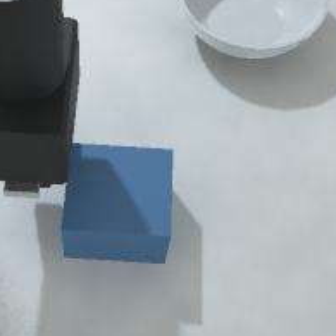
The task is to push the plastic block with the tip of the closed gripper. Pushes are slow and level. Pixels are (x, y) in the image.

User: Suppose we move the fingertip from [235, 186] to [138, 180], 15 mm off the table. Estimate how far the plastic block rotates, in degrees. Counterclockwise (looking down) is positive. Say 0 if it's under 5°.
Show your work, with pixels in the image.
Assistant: In the image, it goes mostly left.
The center of mass is at [118, 203]. Projected to the push's height, it's at [117, 208].
The push's line passes above the center of mass.
Pushing left, above the center of mass, turns it counterclockwise.
Answer: 14
